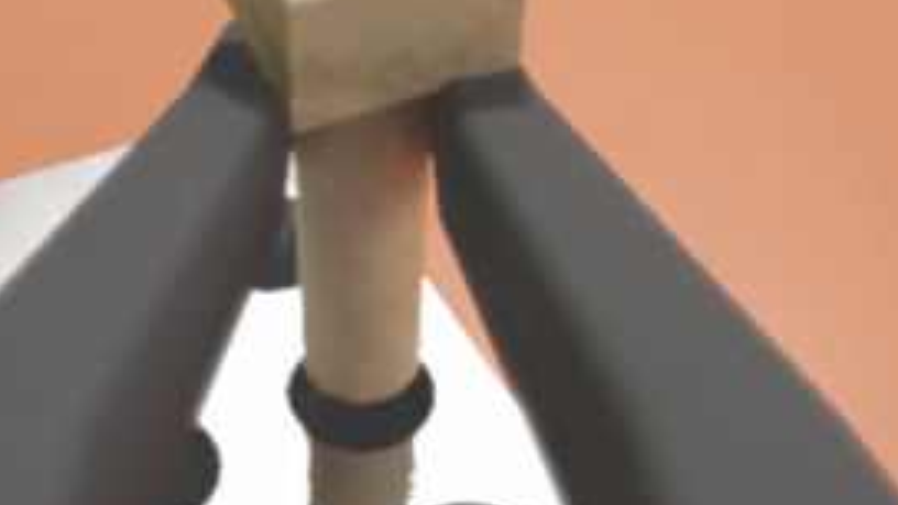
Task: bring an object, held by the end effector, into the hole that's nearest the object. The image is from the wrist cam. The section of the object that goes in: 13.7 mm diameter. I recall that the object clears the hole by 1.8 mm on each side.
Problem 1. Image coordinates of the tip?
(361, 350)

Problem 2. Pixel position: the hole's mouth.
(361, 391)

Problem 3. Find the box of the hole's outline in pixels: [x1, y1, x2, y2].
[284, 334, 437, 452]

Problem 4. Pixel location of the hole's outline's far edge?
(363, 334)

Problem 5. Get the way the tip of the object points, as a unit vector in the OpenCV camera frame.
[0.00, 0.69, 0.73]

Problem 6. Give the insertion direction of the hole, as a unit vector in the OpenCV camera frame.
[-0.03, 0.78, 0.63]

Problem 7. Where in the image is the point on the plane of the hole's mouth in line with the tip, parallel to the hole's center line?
(361, 363)

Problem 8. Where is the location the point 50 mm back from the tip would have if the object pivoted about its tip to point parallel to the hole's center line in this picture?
(374, 0)

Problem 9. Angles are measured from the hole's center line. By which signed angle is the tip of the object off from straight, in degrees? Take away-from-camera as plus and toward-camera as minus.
+8°

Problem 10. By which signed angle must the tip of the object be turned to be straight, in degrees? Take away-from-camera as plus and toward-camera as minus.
-8°

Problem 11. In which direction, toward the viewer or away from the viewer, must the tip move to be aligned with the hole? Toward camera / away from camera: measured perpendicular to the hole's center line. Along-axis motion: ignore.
toward

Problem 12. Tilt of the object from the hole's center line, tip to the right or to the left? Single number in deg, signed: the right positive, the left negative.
1

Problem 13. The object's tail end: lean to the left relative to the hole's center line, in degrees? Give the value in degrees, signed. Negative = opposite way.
1
